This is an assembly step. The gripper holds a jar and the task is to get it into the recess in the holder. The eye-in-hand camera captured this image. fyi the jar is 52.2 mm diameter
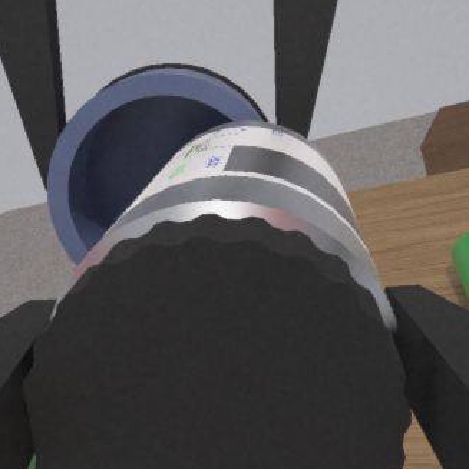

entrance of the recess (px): [167, 196]
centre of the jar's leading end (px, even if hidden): [250, 217]
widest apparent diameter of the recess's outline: 200 px
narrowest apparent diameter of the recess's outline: 193 px
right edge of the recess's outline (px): [266, 195]
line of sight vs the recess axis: 12°
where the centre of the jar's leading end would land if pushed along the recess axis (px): [249, 212]

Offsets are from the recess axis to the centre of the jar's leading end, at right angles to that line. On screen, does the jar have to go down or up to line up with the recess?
Up

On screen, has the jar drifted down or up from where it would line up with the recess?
Down

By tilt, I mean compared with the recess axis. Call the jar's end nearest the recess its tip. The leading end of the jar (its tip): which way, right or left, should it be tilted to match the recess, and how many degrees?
Left, 5°

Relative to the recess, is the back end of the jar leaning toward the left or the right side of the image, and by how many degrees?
Toward the left side, 5 degrees
